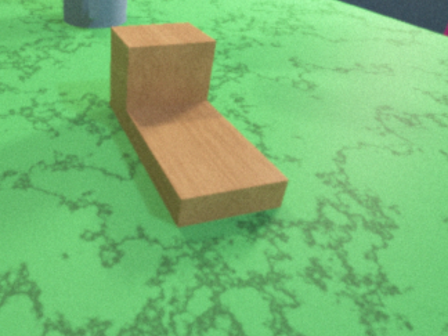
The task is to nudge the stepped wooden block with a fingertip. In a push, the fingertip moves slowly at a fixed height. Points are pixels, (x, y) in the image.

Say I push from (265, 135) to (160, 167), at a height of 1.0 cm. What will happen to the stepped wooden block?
It slides, and turns clockwise by about 45° (seen from above).
